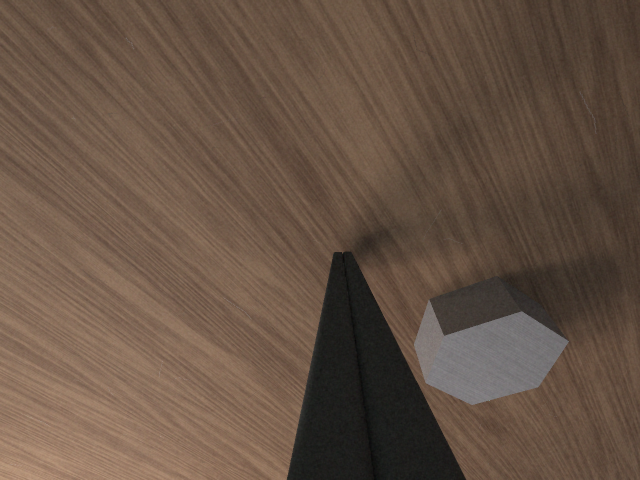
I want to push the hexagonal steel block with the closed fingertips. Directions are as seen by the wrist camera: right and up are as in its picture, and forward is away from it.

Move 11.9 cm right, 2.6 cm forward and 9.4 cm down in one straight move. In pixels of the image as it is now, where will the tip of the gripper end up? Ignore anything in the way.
(574, 448)

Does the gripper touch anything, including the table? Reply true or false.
true

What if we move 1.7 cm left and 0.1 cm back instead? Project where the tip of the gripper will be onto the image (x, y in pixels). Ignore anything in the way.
(303, 266)
